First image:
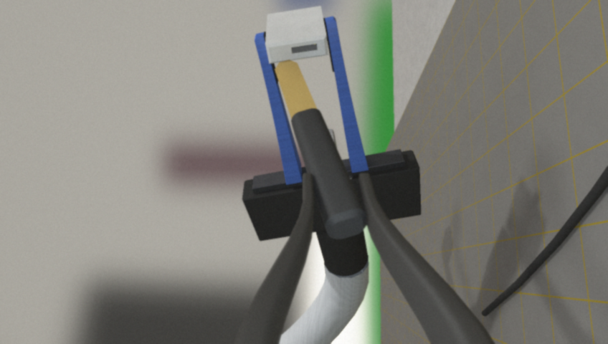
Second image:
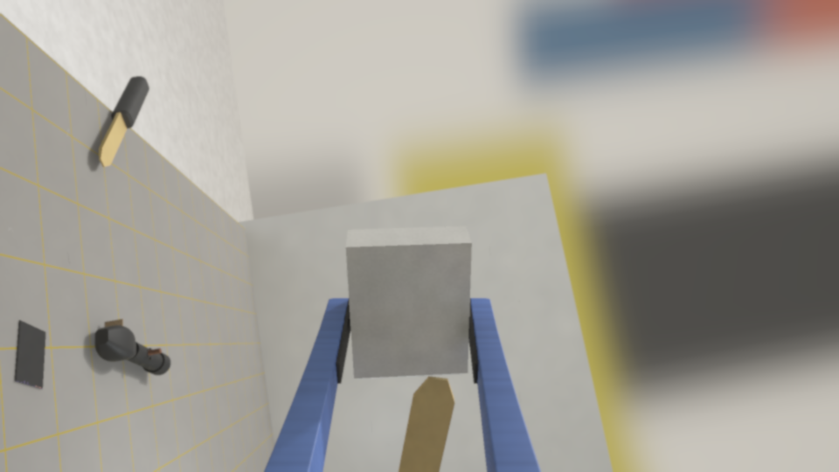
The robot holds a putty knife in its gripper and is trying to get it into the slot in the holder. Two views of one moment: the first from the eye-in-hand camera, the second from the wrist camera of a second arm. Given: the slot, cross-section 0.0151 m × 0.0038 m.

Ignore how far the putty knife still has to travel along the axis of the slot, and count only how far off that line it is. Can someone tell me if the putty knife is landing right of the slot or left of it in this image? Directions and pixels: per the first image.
It's landing left of it.

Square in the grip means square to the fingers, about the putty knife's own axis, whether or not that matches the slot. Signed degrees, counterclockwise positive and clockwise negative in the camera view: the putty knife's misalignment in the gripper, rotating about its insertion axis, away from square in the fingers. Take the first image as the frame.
12°

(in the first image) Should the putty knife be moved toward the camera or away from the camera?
toward the camera

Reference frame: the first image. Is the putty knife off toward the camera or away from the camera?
away from the camera

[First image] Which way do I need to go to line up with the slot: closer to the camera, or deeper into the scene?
Closer to the camera.

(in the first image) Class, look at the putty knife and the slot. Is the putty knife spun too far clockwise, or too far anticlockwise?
anticlockwise

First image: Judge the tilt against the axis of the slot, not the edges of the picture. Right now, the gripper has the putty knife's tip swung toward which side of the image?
Left

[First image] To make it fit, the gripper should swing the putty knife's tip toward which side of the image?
Right

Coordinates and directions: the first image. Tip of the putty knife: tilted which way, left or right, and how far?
10° to the left
